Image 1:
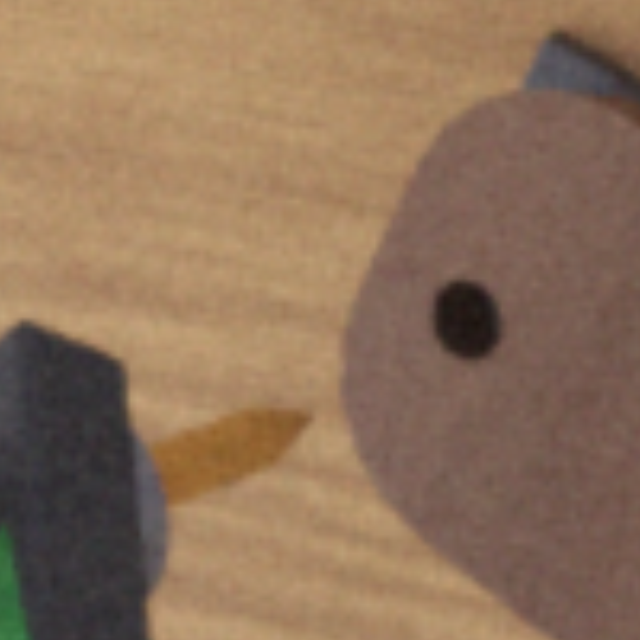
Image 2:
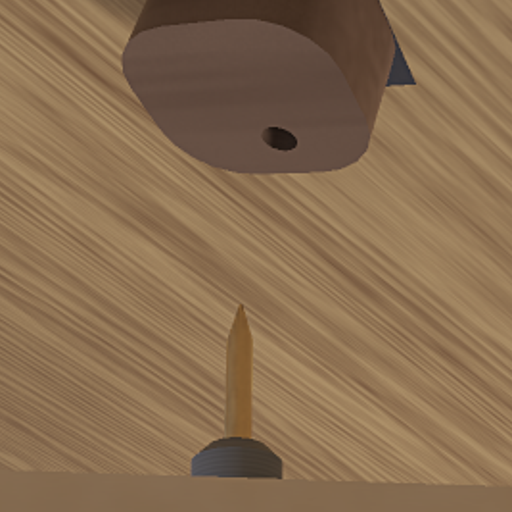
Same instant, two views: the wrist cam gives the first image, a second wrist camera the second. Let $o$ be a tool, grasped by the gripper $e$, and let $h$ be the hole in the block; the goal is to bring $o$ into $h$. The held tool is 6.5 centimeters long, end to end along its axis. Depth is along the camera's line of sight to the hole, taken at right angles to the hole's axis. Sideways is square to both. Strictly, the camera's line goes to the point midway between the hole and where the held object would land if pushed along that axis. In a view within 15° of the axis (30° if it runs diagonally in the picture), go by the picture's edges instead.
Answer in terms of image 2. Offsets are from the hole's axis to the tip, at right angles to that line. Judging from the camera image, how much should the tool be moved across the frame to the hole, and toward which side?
2.4 mm toward the left
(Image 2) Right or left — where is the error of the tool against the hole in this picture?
Right
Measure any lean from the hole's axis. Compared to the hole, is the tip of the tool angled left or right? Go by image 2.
Left.
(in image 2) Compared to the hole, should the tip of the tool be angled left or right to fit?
Right.
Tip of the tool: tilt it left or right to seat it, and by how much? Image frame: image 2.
Right by 15°
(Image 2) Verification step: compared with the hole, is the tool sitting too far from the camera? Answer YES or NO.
NO
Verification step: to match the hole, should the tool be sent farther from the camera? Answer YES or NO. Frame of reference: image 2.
YES
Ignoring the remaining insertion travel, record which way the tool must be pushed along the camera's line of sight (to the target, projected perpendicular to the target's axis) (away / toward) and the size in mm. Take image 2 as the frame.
Away, 3.6 mm
